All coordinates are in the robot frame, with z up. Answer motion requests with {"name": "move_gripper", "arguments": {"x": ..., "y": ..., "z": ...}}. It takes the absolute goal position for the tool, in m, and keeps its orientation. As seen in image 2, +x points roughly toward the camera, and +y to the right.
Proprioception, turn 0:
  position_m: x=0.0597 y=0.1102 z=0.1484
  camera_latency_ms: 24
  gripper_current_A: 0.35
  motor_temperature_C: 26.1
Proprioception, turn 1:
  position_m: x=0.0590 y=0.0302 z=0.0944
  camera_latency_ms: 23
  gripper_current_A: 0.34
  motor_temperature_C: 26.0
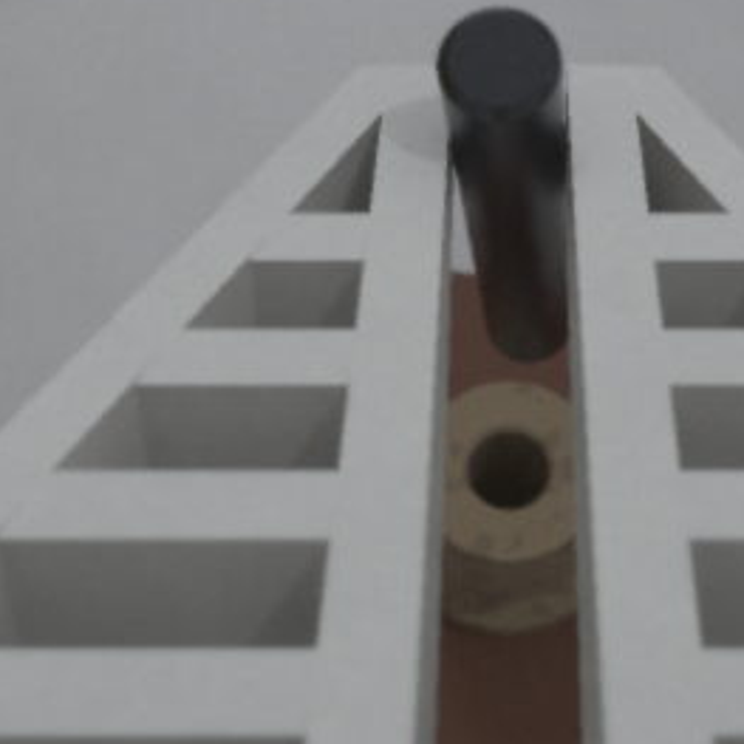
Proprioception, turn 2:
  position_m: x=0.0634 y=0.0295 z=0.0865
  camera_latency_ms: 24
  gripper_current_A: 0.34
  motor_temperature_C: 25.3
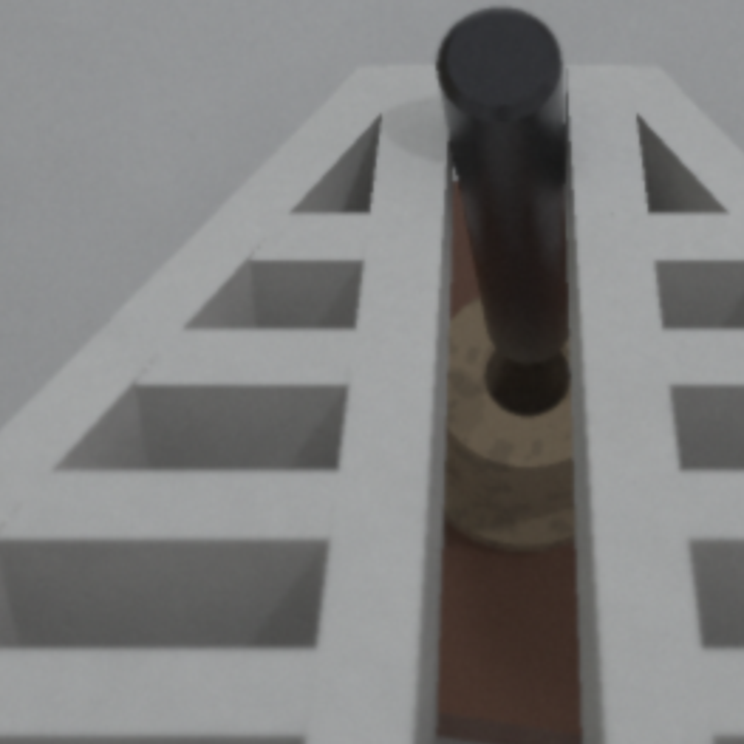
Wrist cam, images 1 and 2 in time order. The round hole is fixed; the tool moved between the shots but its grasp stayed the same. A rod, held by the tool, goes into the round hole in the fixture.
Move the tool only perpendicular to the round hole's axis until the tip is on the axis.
{"name": "move_gripper", "arguments": {"x": 0.0628, "y": 0.0294, "z": 0.0865}}
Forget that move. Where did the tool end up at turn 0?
x=0.0597 y=0.1102 z=0.1484
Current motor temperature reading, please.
25.3 C
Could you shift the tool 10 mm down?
{"name": "move_gripper", "arguments": {"x": 0.0634, "y": 0.0295, "z": 0.0765}}
